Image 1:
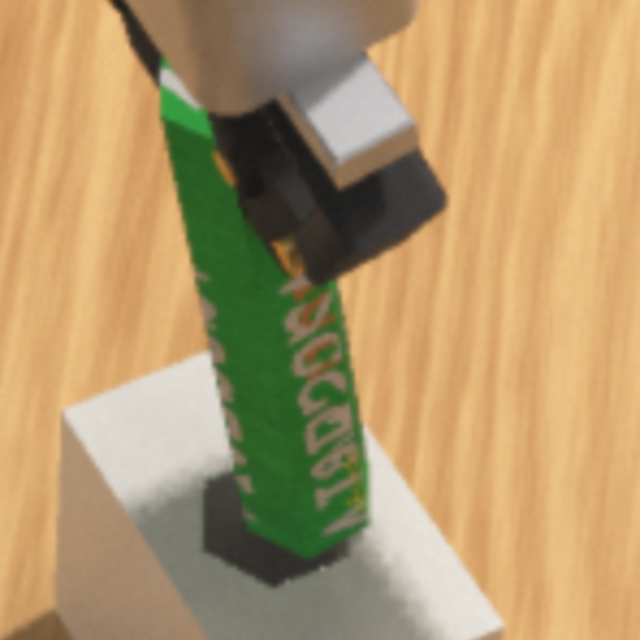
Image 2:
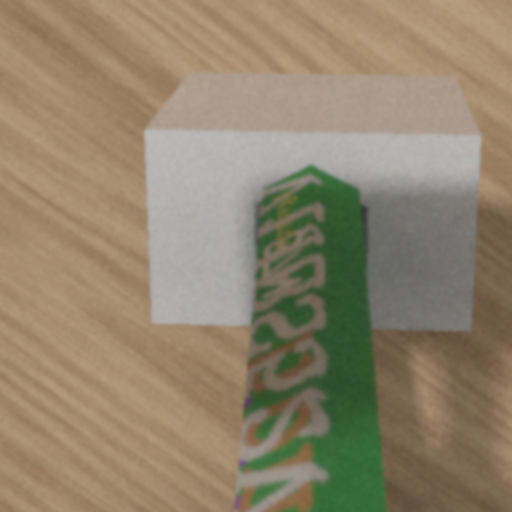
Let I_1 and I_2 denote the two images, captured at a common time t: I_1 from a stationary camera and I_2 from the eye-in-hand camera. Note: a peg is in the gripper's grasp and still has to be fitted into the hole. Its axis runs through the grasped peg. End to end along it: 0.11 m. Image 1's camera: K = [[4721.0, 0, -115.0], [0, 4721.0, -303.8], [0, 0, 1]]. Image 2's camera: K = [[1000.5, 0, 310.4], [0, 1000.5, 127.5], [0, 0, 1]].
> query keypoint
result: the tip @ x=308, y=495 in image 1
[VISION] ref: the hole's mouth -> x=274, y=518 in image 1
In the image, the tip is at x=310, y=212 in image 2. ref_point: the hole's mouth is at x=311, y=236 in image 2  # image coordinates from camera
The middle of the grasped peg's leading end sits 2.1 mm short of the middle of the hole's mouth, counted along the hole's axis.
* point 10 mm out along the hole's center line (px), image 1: x=278, y=476
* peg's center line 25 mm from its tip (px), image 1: x=292, y=410
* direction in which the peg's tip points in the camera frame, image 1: [0.16, 0.60, 0.78]
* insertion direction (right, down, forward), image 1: [0.00, 0.71, 0.70]
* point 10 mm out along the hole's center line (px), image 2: x=308, y=257
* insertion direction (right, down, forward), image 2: [0.05, -0.26, 0.96]
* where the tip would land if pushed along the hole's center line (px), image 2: x=311, y=208
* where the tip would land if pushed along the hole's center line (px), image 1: x=307, y=504
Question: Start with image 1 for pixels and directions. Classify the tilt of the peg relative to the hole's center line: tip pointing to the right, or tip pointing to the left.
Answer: right
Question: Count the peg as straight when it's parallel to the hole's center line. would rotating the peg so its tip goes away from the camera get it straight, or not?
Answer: no
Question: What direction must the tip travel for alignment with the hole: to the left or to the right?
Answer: left
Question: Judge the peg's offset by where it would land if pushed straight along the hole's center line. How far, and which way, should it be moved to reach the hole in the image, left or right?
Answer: 4.4 mm left
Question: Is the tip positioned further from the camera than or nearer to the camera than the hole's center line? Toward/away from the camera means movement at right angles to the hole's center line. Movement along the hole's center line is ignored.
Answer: further
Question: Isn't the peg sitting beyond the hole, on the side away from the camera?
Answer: Yes
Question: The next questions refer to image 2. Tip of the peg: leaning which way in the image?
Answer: Left
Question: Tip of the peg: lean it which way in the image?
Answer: Right
